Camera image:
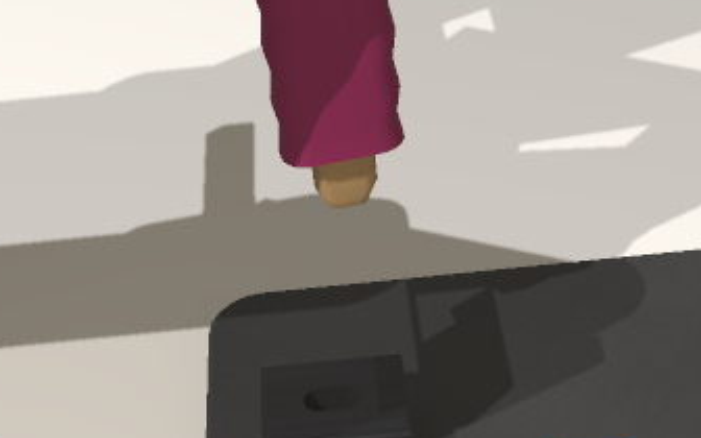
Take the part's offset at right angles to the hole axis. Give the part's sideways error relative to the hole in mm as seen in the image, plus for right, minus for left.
+4.4 mm
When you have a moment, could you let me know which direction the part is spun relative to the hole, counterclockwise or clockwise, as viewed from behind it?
Counterclockwise
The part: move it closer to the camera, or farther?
Closer
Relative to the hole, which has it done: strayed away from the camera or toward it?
away
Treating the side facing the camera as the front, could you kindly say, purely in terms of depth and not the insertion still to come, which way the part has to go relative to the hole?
Toward the front
